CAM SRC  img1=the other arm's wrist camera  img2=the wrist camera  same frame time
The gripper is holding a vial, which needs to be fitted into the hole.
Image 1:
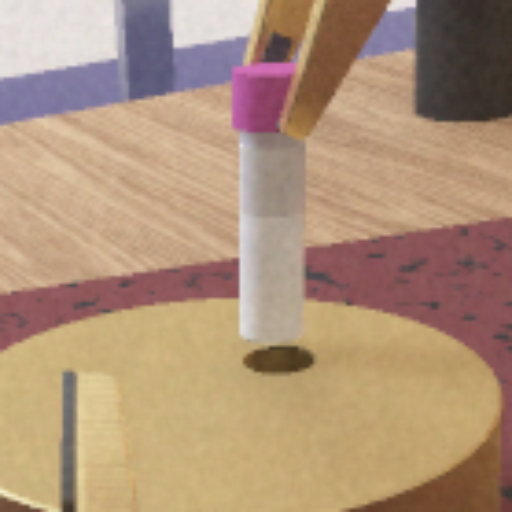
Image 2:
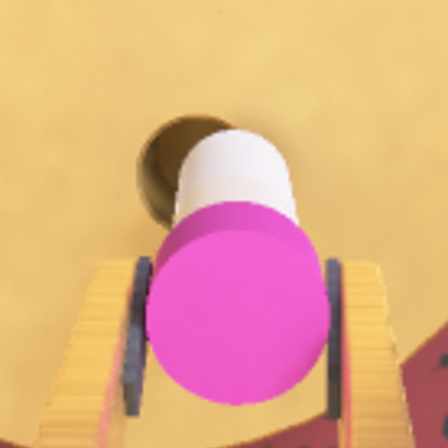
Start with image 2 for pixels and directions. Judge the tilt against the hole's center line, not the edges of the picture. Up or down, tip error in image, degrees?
Up 3°

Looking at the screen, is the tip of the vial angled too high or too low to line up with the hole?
Too high

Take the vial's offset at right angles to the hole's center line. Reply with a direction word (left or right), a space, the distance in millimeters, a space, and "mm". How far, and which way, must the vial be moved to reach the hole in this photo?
left 5 mm

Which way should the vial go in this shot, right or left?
It should go left.
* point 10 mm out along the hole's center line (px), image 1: x=278, y=315
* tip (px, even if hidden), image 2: x=234, y=183
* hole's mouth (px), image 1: x=279, y=359
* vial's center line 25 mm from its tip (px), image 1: x=271, y=222
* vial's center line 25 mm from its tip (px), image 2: x=235, y=232
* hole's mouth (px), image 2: x=197, y=177
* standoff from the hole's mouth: 4 mm
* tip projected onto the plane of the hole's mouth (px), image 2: x=235, y=179
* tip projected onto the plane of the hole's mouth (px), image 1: x=271, y=352
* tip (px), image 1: x=271, y=336

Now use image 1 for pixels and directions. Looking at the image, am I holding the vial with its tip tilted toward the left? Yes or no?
Yes
